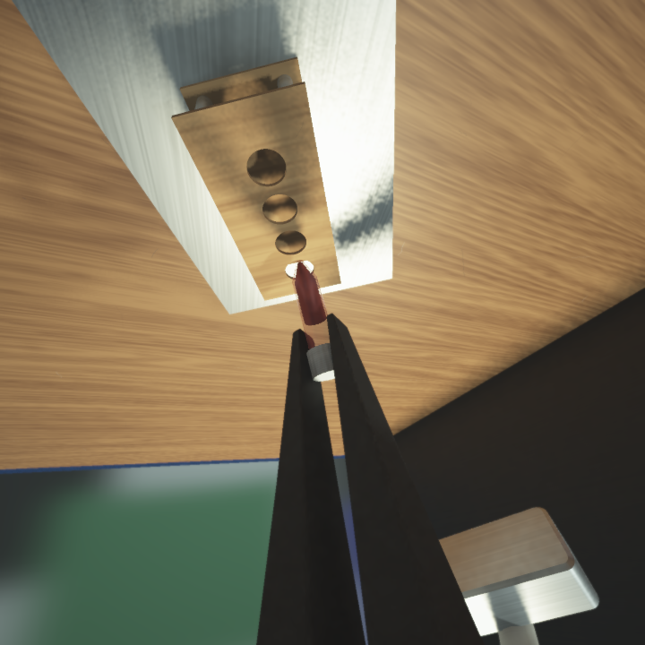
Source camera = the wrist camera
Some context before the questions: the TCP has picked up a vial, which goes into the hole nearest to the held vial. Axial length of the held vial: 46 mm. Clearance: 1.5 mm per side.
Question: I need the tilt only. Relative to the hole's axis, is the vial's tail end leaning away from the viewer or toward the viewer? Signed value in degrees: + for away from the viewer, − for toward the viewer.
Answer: 12.0
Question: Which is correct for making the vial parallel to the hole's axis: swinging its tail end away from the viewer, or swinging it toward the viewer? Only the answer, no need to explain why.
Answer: toward
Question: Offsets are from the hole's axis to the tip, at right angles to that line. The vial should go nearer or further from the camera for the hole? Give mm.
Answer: Nearer, 2 mm.
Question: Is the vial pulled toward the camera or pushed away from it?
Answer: pushed
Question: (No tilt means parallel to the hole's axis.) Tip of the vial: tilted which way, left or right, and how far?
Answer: 5.9° to the left
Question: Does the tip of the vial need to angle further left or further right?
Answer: Further right
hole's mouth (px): x=290, y=243
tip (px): x=299, y=261
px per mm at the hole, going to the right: 2.5
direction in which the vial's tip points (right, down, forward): [-0.25, -0.88, 0.40]
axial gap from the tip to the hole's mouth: 9 mm
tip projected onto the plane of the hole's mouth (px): x=297, y=245
